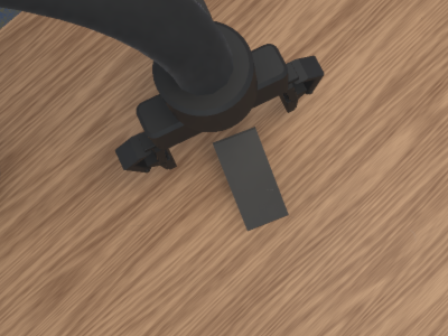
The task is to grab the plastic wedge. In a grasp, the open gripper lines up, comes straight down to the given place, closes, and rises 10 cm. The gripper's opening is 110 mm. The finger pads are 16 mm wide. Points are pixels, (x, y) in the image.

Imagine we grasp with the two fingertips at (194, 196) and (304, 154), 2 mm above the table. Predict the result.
It's held firmly, and lifts cleanly.
